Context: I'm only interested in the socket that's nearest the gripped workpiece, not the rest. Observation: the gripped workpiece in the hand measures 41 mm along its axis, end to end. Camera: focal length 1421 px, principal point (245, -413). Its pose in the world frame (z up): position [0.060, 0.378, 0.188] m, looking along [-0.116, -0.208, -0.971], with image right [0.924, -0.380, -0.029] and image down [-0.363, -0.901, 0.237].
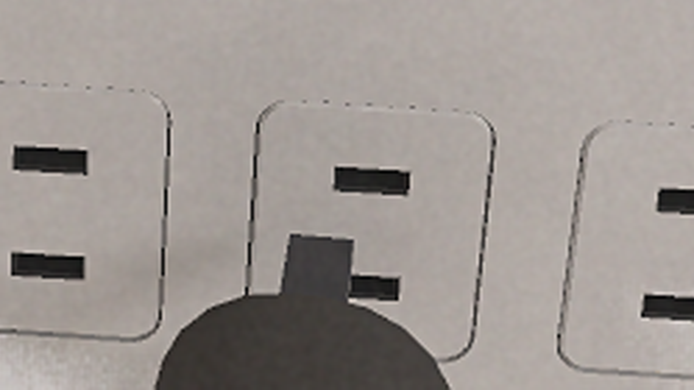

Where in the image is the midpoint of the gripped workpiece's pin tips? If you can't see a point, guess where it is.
(321, 297)

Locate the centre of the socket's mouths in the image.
(367, 234)

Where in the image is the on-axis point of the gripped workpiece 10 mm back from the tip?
(311, 370)

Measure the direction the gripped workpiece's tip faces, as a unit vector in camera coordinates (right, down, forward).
[0.14, -0.20, 0.97]

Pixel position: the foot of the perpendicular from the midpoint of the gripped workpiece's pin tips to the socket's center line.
(370, 270)

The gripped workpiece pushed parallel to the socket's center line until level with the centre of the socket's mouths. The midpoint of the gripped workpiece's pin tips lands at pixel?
(320, 260)

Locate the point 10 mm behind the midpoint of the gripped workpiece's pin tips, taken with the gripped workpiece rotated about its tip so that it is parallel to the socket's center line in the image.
(323, 374)

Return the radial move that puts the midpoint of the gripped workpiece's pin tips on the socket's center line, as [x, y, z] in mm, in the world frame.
[5.7, 1.1, 0.0]

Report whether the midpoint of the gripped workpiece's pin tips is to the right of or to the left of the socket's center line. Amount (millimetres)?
Left, 5.0 mm

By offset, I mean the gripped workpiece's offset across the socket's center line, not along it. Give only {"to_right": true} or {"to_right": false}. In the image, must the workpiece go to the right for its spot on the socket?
{"to_right": true}

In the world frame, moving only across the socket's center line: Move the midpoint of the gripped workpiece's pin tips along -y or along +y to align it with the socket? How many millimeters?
+y, 1.1 mm

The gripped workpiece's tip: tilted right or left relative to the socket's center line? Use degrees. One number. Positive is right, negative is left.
6.5

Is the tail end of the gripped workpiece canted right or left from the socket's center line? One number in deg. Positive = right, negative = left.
-6.5

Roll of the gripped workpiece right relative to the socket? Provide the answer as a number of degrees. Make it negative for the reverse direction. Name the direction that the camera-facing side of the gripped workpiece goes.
-3.3

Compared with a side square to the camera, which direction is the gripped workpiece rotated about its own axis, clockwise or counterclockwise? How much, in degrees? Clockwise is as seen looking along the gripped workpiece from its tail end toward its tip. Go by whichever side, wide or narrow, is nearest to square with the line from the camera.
Counterclockwise, 6.2°

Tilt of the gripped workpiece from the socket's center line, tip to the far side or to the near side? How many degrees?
Far side, 2.5°

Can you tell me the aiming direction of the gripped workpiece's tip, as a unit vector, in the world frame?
[0.09, -0.08, -0.99]

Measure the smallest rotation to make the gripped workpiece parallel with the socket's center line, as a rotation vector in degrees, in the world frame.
[4, 5, 0]
